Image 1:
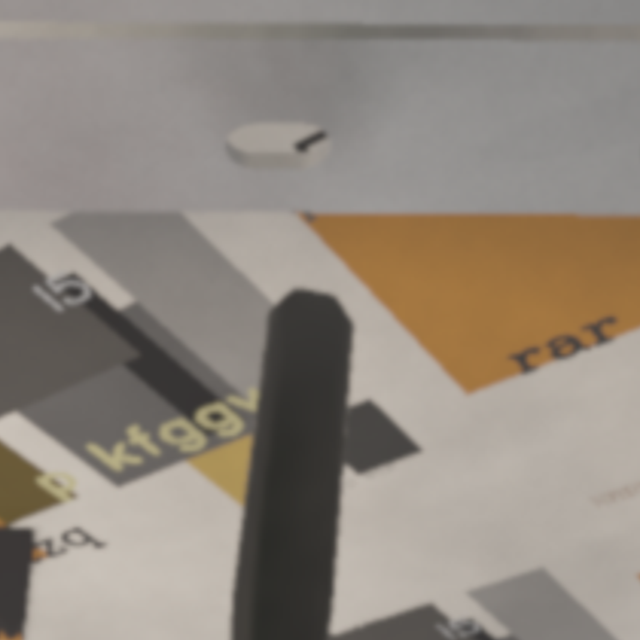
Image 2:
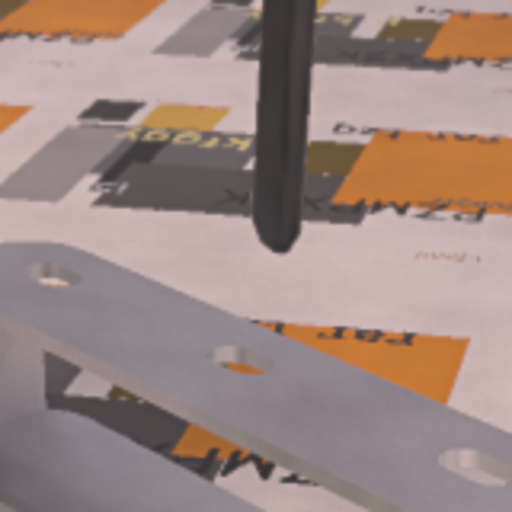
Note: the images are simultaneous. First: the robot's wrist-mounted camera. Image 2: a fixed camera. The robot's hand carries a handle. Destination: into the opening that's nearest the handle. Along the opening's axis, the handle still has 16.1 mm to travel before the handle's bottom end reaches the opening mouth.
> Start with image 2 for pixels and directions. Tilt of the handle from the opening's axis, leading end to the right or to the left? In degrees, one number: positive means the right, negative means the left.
-3.2

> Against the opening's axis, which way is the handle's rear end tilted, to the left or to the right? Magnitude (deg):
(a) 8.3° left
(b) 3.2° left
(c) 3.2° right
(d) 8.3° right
c

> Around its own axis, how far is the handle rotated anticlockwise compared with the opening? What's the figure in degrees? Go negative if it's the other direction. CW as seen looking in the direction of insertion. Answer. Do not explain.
-8.2

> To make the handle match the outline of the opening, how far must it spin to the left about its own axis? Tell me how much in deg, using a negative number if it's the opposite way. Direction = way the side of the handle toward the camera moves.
-8.2

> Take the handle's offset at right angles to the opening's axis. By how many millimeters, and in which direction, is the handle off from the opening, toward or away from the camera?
10.6 mm away from the camera

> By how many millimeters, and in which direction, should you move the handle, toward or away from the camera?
10.6 mm toward the camera

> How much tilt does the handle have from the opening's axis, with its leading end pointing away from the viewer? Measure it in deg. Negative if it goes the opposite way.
6.8

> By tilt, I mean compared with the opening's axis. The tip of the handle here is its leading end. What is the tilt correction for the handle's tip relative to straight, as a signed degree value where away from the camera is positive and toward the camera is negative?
-6.8°
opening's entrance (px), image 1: [278, 146]
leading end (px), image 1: [313, 299]
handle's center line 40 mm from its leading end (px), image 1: [286, 565]
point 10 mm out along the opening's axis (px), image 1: [281, 202]
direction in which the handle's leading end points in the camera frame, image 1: [0.14, -0.74, 0.66]
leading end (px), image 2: [274, 245]
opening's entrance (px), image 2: [242, 360]
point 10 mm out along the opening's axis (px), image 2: [241, 303]
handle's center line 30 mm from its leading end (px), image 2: [284, 78]
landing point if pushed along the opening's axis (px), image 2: [275, 335]
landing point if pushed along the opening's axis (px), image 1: [307, 207]
